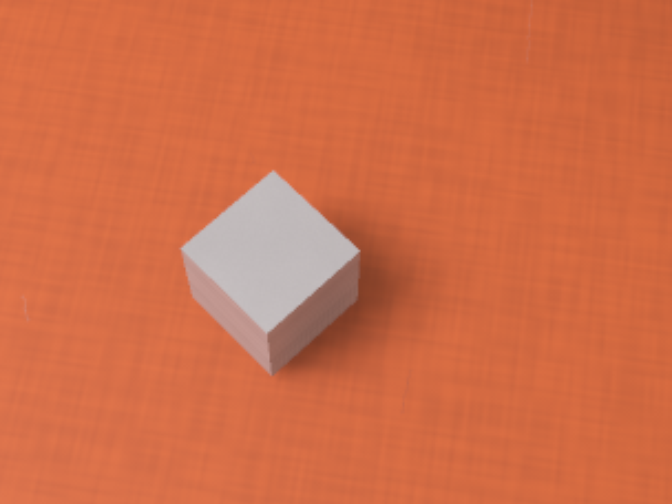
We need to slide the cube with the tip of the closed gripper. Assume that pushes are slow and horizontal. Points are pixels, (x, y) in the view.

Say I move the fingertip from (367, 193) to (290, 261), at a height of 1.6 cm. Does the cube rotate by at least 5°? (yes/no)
no
